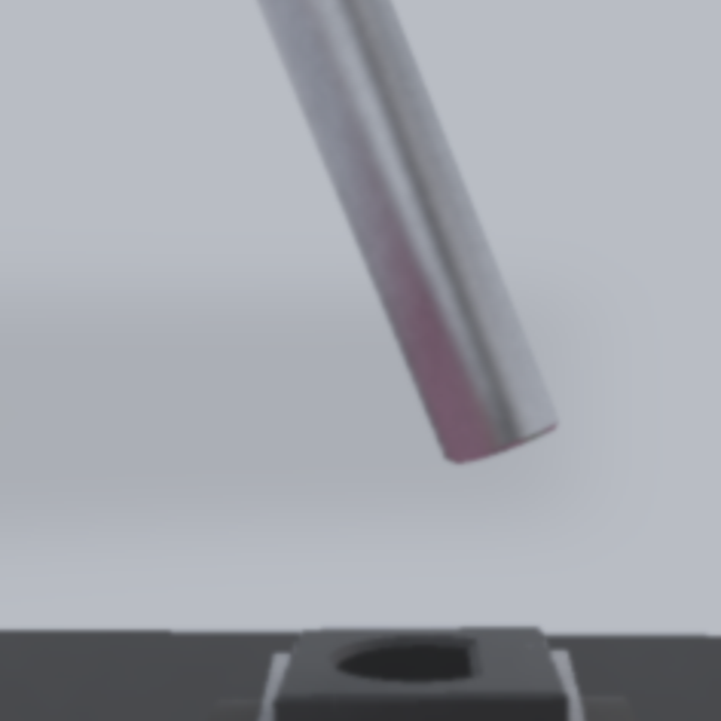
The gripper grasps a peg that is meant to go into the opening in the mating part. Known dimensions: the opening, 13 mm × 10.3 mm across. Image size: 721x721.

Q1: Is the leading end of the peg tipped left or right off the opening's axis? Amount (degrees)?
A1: Right, 22 degrees

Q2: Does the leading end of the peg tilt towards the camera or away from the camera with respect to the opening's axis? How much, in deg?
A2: Away, 3 degrees

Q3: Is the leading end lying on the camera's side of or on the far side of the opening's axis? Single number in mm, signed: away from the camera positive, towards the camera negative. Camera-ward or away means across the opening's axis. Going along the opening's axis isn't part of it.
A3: 10.9

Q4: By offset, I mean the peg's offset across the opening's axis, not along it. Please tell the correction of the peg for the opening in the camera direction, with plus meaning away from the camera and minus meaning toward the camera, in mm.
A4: -10.9 mm
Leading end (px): (513, 437)
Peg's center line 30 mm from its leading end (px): (377, 101)
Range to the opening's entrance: 10.4 cm
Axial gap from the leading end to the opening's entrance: 15.9 mm
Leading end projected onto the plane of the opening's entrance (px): (514, 624)
